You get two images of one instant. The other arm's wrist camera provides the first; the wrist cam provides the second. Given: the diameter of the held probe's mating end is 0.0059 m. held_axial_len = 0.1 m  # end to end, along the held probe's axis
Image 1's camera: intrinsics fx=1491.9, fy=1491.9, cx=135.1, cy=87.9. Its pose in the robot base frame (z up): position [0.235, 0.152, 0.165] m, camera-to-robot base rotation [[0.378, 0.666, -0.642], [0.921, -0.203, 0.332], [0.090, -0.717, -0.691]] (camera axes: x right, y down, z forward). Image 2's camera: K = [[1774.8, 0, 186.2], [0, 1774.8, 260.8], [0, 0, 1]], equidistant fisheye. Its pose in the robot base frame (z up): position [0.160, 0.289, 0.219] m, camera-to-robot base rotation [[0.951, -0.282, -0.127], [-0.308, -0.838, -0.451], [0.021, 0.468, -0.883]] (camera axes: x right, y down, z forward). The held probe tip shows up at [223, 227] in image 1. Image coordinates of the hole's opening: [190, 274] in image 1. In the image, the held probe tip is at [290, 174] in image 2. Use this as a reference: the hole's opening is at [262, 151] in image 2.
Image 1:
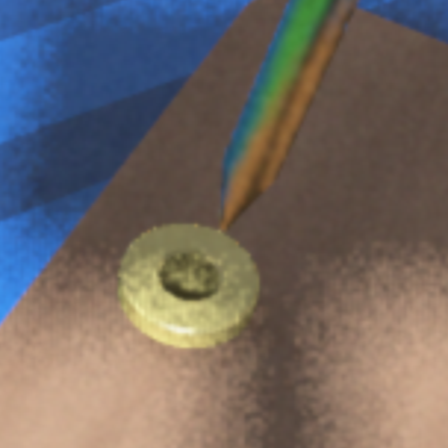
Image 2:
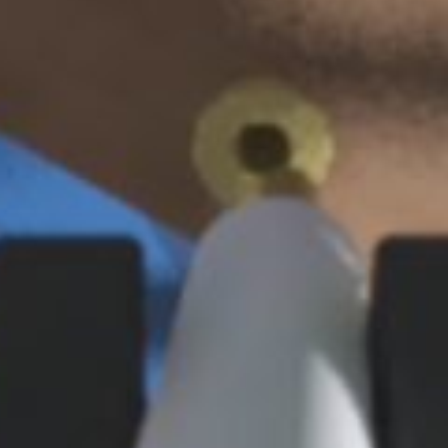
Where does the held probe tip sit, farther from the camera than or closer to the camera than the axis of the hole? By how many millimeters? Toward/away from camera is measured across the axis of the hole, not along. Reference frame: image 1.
2 mm closer

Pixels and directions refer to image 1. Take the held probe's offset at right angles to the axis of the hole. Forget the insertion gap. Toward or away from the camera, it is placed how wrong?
Too much toward the camera

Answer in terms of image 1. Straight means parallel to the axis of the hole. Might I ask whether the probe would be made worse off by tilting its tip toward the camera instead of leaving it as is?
Yes

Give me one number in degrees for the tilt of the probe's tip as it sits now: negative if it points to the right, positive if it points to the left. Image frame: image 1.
+9.8°

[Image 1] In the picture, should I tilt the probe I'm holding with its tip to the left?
No
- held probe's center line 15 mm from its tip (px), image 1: [271, 117]
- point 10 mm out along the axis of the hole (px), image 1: [201, 214]
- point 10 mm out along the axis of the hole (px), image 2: [268, 189]
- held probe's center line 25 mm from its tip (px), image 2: [283, 237]
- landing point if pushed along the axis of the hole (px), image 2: [283, 134]
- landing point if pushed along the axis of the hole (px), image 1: [210, 291]

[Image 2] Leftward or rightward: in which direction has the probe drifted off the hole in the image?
Rightward

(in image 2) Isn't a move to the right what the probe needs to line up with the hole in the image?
No
